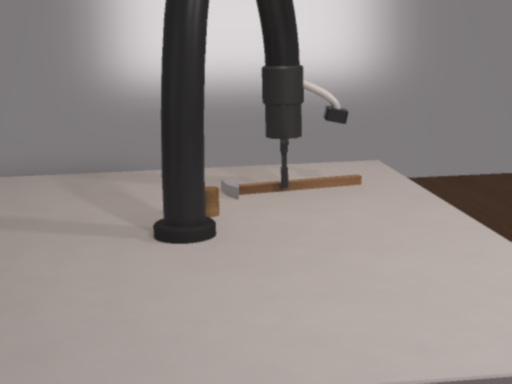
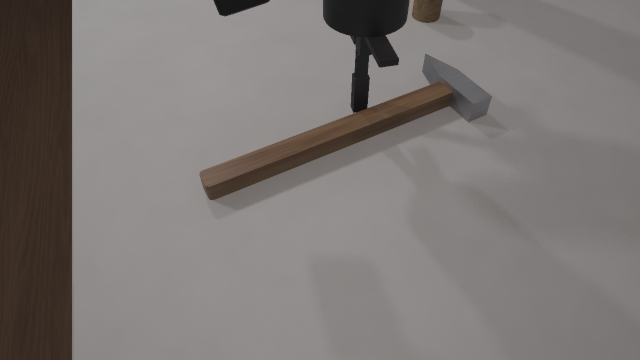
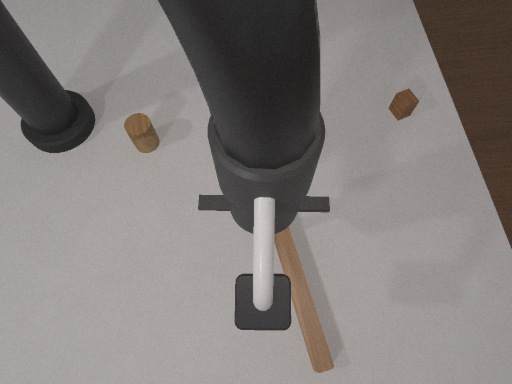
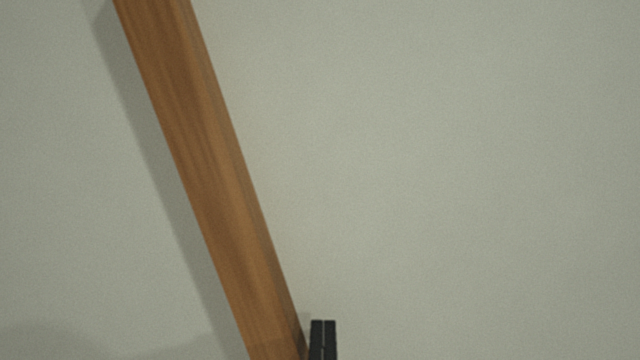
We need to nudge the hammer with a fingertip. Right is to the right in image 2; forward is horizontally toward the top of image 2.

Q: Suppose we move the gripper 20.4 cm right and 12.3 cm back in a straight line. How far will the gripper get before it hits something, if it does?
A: About 0.6 cm
